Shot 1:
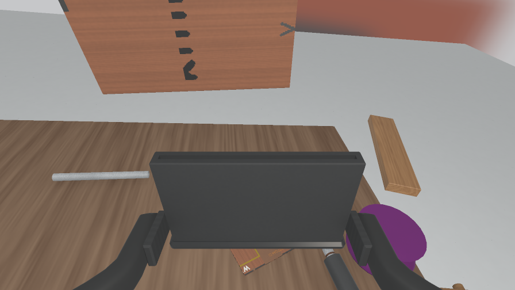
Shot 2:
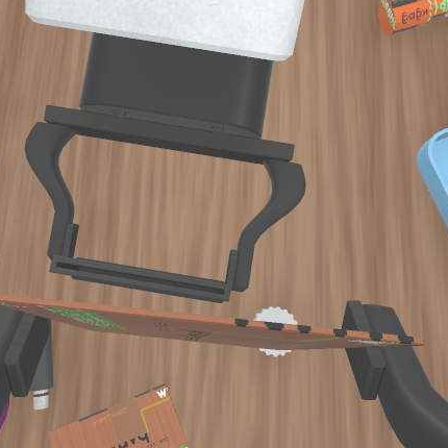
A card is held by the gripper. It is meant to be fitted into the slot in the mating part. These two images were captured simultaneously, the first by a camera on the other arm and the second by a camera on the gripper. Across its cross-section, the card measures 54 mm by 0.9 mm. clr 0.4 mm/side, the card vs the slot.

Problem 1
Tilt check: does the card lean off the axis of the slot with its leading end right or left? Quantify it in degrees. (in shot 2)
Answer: Left, 1 degree

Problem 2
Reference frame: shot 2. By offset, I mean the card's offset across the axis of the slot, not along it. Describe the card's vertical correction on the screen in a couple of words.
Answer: Move it up

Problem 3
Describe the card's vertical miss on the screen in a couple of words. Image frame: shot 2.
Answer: Too far down

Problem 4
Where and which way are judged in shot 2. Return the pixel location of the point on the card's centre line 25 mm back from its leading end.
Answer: (188, 336)

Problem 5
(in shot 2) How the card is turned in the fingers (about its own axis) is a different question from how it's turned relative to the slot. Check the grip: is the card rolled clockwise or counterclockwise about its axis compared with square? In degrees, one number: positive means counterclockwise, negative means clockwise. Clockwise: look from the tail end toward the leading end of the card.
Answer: -5

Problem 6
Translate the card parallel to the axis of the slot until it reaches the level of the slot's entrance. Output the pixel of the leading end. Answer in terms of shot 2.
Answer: (186, 334)

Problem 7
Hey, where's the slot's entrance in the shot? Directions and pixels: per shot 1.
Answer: (257, 157)

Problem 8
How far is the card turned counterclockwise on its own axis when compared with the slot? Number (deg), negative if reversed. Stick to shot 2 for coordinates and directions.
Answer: 3

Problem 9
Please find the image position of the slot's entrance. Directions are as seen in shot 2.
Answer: (140, 278)

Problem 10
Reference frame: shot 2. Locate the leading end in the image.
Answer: (186, 339)

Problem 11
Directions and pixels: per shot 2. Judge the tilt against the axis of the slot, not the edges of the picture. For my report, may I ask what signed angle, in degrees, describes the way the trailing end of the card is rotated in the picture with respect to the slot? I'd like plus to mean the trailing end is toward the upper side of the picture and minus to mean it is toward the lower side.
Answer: +7°

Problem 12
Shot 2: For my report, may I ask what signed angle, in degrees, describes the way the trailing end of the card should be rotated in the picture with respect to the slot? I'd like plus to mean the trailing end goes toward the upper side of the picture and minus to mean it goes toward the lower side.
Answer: -7°

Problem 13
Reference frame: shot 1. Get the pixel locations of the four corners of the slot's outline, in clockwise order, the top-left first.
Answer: (161, 155), (353, 155), (355, 159), (159, 159)

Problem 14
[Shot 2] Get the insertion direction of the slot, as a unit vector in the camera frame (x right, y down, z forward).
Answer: [-0.02, 0.21, 0.98]

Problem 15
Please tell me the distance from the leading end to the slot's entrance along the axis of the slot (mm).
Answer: 12.9 mm

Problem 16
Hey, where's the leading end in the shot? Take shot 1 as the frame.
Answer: (197, 90)

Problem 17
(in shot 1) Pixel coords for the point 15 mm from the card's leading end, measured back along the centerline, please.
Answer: (188, 39)

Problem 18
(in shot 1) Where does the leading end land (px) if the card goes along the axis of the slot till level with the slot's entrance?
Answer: (203, 127)

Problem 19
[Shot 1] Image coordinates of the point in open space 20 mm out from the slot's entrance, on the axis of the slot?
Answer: (257, 90)

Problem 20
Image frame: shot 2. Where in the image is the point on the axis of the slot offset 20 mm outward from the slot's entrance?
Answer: (133, 276)
